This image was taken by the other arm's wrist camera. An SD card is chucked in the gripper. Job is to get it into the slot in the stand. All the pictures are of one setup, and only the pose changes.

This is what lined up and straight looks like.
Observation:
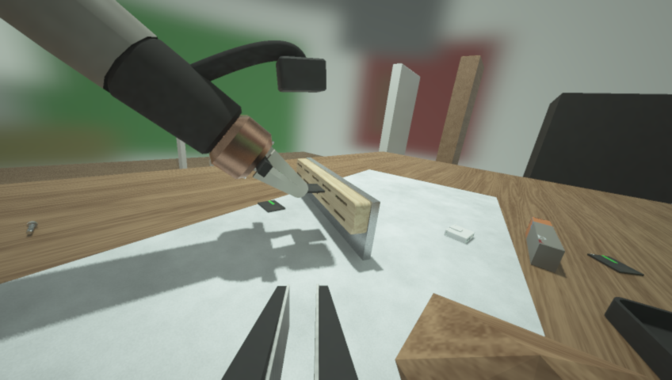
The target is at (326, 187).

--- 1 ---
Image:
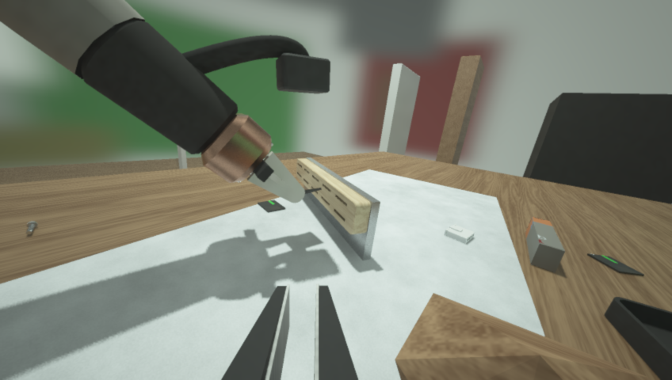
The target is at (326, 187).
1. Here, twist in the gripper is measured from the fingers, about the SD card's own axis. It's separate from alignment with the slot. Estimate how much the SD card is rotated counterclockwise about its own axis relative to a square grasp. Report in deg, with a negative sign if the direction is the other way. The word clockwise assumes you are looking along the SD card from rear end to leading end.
26

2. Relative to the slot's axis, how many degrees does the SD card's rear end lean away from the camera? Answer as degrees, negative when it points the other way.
-14

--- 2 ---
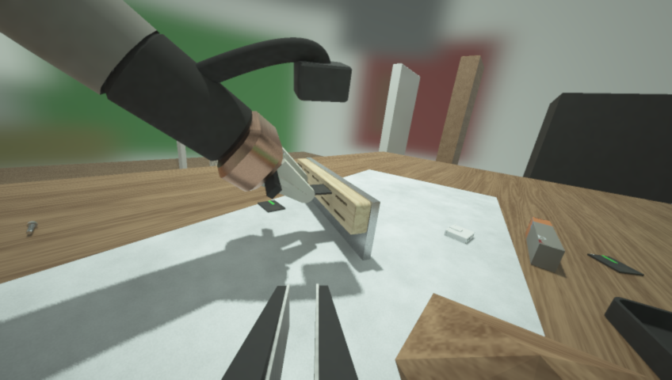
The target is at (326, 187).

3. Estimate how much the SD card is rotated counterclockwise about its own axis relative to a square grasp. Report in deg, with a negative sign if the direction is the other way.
14

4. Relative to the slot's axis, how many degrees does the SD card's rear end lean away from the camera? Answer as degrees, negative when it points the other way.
-1

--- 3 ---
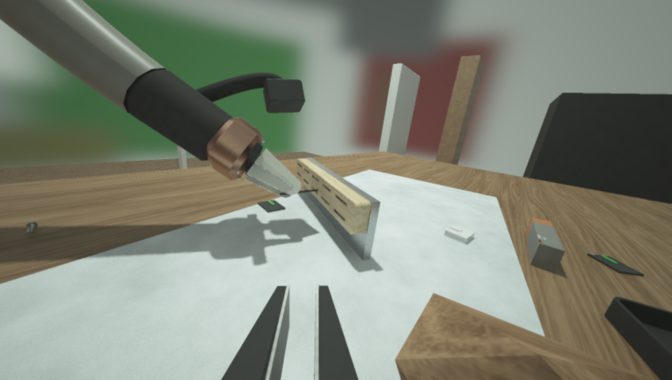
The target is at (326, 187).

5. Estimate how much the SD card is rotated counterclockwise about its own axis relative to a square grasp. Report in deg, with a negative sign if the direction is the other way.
-6

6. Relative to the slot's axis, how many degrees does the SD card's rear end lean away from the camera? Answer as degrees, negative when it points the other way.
-16
